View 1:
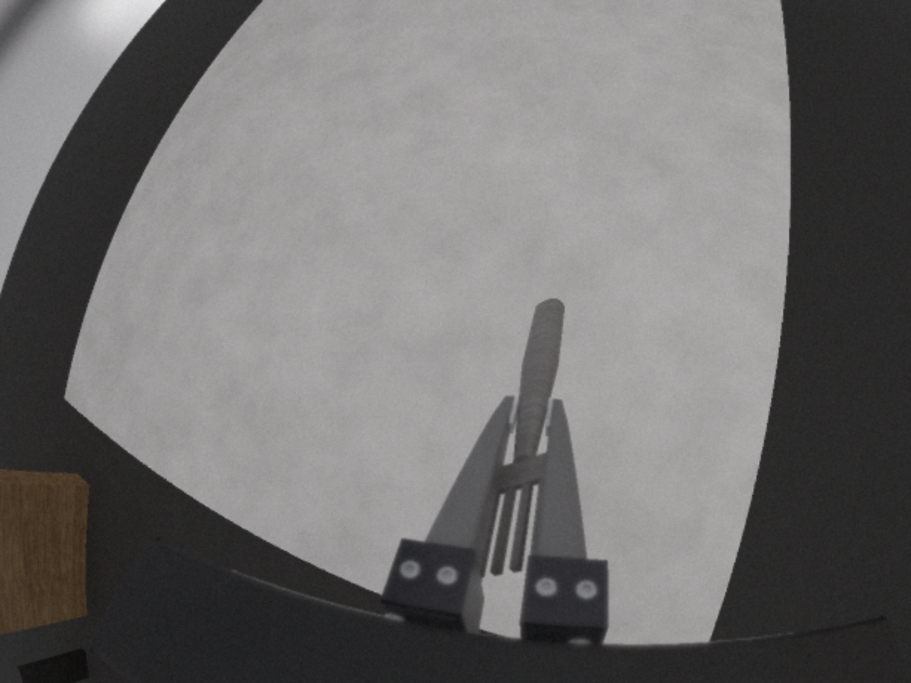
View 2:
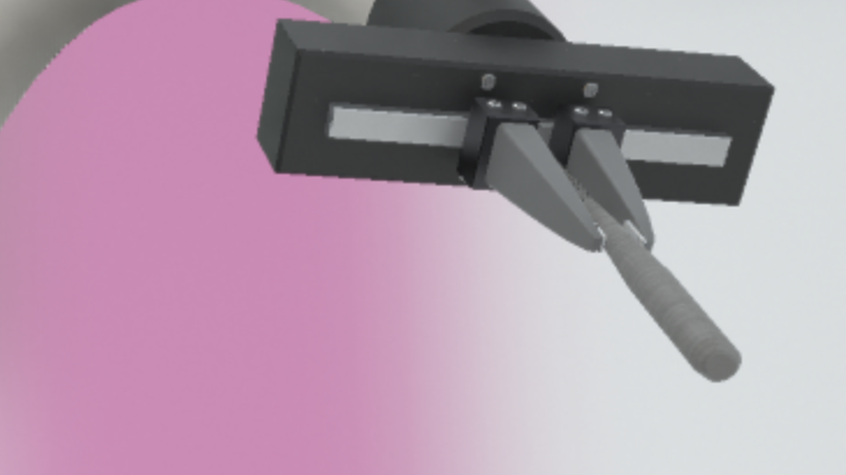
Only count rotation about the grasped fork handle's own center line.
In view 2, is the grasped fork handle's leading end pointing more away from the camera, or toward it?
Toward
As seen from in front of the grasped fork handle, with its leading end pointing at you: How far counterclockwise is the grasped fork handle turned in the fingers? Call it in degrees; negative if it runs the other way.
-29
